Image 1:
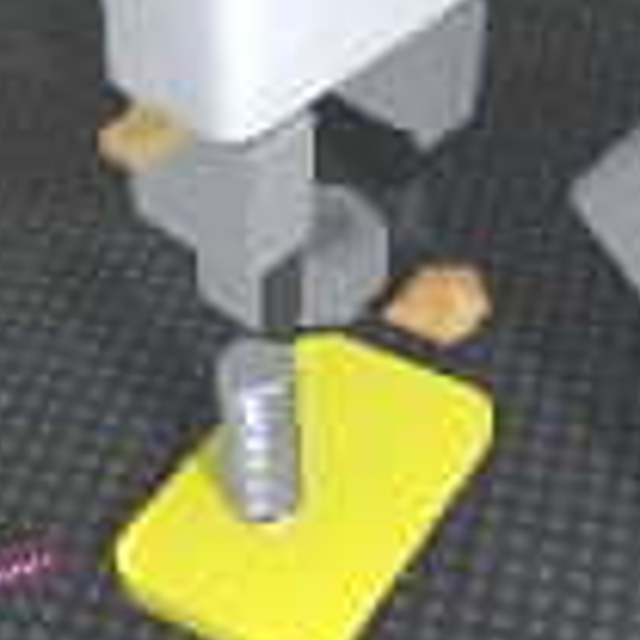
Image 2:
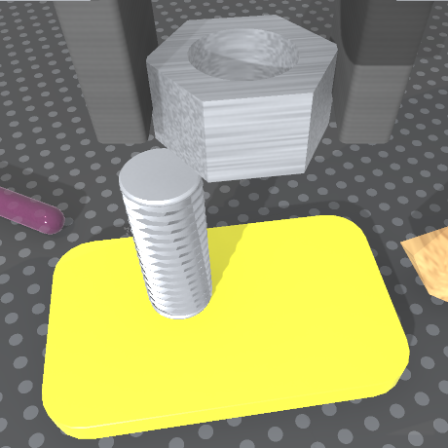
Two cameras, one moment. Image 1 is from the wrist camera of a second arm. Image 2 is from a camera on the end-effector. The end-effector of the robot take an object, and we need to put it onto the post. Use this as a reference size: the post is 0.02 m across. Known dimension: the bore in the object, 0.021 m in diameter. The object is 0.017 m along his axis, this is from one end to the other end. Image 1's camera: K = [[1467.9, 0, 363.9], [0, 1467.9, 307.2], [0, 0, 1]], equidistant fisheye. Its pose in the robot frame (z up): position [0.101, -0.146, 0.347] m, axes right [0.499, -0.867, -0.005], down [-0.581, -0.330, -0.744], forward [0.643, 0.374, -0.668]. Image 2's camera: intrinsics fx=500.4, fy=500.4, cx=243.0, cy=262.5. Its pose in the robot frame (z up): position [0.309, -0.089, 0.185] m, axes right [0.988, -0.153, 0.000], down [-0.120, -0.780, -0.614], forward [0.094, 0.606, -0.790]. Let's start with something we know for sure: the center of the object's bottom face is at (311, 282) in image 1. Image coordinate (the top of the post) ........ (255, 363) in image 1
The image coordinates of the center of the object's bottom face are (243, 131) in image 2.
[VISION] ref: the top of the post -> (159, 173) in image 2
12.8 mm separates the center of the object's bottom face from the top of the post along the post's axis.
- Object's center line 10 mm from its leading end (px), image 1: (308, 249)
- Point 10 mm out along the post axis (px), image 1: (253, 333)
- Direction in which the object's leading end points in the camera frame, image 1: [0.06, 0.77, 0.63]
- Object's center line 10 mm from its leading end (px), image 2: (243, 87)
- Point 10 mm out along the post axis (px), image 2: (153, 138)
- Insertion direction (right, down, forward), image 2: [0.00, 0.61, 0.79]
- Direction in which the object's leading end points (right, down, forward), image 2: [0.00, 0.67, 0.74]
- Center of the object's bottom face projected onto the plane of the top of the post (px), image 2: (243, 177)
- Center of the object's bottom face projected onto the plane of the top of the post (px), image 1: (313, 322)

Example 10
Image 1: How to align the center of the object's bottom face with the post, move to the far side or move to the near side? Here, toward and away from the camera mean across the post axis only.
Near side

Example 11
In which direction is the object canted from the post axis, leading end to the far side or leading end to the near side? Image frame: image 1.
Near side

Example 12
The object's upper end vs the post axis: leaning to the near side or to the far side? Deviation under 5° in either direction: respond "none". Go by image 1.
none

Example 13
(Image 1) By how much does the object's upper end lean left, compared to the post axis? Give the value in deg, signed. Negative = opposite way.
3

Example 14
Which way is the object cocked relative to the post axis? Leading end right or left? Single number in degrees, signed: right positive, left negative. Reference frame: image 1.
3
